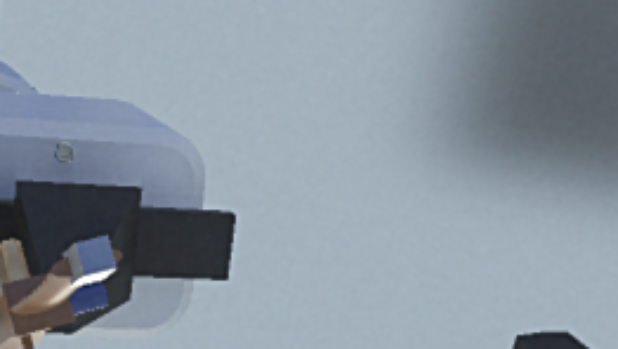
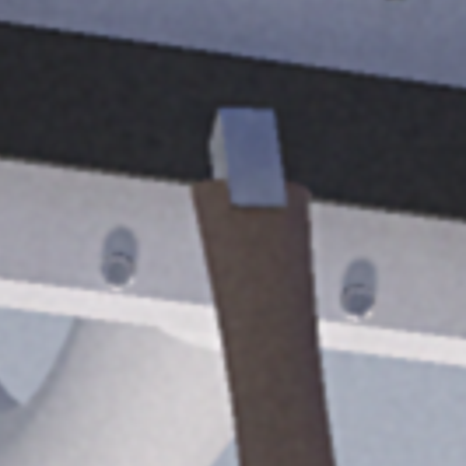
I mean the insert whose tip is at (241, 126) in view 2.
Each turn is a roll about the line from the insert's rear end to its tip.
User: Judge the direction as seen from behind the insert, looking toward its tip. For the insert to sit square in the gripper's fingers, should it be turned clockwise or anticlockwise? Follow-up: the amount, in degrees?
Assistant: anticlockwise, 16°

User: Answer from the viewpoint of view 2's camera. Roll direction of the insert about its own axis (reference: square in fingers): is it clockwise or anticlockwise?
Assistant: clockwise

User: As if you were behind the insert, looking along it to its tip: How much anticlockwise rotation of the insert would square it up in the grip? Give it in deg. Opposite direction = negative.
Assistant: 16
